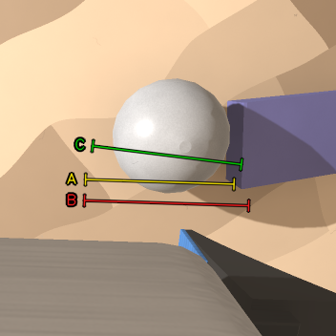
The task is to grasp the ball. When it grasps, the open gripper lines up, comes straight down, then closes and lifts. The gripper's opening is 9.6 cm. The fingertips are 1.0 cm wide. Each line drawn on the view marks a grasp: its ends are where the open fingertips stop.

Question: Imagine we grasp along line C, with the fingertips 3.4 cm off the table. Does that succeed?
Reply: Yes
